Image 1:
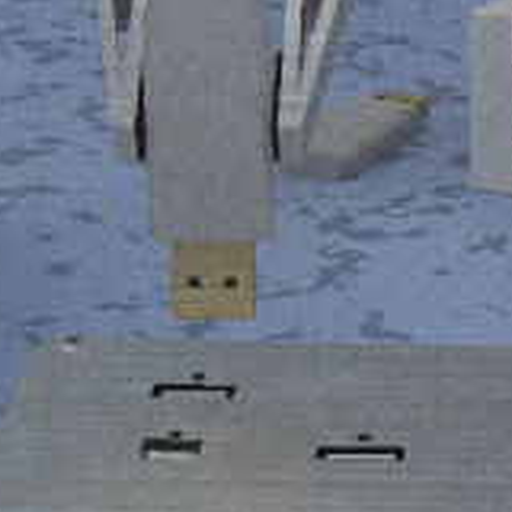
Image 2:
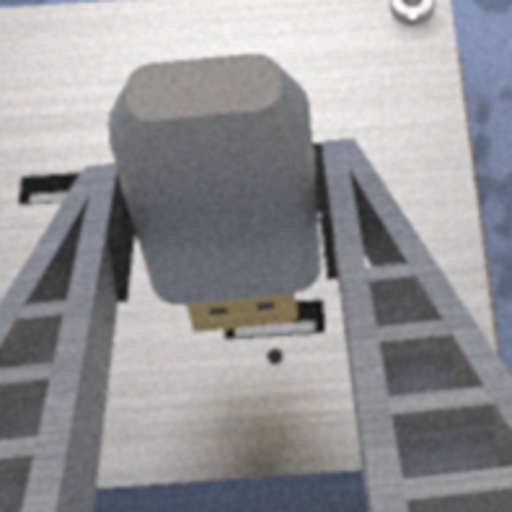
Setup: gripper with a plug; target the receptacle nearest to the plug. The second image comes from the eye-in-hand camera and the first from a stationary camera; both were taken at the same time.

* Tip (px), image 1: (214, 317)
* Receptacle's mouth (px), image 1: (193, 390)
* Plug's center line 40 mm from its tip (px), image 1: (207, 47)
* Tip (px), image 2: (244, 309)
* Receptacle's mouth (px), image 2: (274, 319)
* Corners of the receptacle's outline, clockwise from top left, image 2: (223, 305), (324, 298), (326, 333), (223, 340)
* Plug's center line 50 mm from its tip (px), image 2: (203, 89)
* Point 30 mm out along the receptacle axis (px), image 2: (253, 168)
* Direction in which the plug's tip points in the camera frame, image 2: [0.02, 0.55, 0.84]
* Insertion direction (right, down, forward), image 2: [0.04, 0.68, 0.73]
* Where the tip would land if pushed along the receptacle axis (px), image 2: (251, 354)
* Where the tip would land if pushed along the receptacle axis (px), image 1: (217, 379)

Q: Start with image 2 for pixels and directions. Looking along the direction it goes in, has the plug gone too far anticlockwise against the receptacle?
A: Yes

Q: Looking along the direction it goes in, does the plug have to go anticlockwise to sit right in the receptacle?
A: No

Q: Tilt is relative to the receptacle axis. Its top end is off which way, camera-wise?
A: Toward the camera.

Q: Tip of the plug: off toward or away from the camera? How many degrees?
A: Away, 10°

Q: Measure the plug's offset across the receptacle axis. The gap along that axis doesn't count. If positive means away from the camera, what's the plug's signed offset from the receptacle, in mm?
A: -4 mm

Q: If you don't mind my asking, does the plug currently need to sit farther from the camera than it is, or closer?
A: farther
